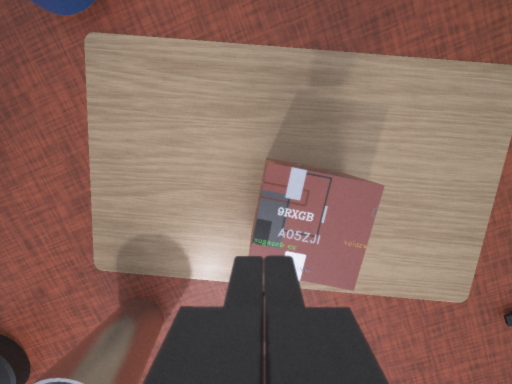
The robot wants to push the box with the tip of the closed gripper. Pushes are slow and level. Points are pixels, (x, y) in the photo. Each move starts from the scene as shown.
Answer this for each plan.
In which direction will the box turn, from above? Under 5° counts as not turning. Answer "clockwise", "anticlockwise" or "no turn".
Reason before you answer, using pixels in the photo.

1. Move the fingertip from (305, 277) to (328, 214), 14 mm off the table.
Center of mass: (303, 213)
Looking along the push, its line passes 31 mm right of the center of mass.
Pushing on the right turns it counterclockwise.
Answer: anticlockwise

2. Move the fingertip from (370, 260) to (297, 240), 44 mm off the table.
Center of mass: (303, 213)
Looking along the push, its line passes 25 mm left of the center of mass.
Pushing on the left turns it clockwise.
Answer: clockwise
